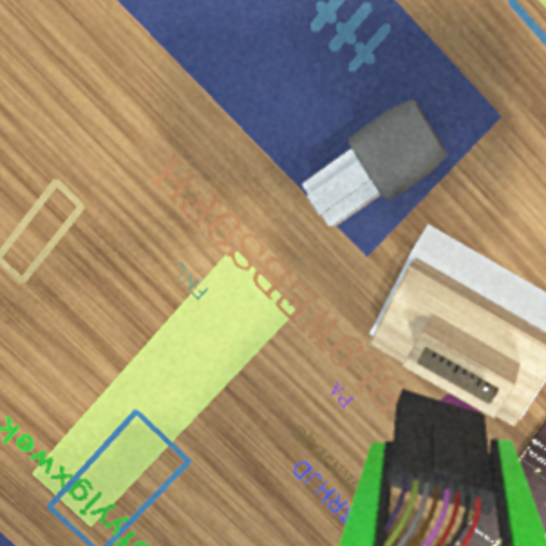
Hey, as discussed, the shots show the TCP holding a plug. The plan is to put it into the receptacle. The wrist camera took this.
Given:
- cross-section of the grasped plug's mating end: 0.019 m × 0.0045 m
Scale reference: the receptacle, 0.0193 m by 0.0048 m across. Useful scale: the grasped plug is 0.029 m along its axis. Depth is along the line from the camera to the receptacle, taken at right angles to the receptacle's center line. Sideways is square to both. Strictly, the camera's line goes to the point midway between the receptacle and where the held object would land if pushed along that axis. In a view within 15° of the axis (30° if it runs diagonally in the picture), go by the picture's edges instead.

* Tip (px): [440, 409]
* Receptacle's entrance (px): [458, 376]
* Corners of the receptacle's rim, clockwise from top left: [425, 346], [500, 388], [489, 405], [416, 363]
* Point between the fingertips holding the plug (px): [441, 449]
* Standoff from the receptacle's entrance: 10.1 mm
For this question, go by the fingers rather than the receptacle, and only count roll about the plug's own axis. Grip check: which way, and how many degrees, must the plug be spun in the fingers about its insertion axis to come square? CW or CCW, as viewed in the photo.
CCW 21°
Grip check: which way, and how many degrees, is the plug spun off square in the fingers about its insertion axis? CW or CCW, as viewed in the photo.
CW 21°
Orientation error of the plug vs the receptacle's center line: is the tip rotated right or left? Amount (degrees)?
Left, 12°
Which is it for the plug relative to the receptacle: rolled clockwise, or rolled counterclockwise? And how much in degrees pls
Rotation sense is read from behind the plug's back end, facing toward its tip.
Counterclockwise, 7°
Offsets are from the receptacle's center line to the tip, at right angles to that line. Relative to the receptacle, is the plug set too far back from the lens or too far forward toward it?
Too far back from the lens, 4.5 mm.
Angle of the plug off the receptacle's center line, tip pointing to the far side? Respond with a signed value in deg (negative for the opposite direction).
-1
